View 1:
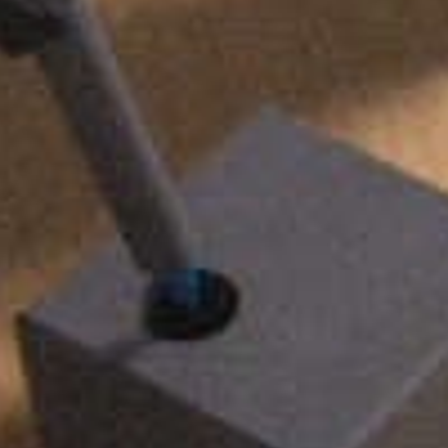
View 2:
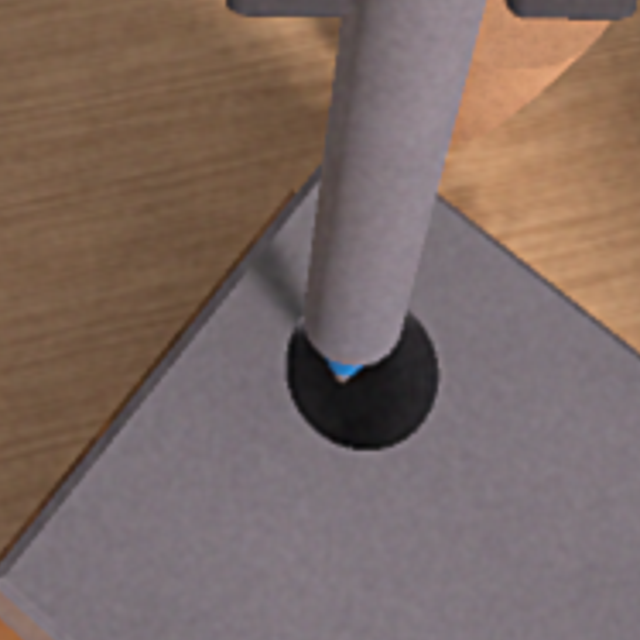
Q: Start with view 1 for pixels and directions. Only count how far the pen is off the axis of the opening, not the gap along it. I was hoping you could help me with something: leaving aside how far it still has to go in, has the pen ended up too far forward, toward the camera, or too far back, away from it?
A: forward

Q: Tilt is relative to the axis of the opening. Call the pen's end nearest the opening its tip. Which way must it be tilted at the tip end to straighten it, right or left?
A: left

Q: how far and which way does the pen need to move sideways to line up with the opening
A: 0.7 mm left

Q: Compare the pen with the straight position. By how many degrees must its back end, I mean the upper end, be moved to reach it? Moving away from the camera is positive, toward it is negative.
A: +5°

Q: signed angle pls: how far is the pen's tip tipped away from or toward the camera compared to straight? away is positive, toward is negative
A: +5°

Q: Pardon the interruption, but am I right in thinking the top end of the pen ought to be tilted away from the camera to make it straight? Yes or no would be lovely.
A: Yes
